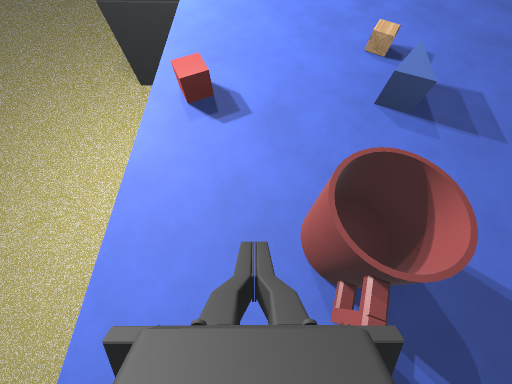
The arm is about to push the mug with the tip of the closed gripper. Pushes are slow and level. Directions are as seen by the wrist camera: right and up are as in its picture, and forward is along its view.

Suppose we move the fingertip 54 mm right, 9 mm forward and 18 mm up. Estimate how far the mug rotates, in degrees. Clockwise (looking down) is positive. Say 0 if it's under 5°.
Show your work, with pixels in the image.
The push goes from (254, 252) to (340, 220).
In the image, it goes mostly right.
The center of mass is at (361, 236). Projected to the push's height, it's at (380, 225).
The push's line passes above the center of mass.
Pushing right, above the center of mass, turns it clockwise.
Answer: 10
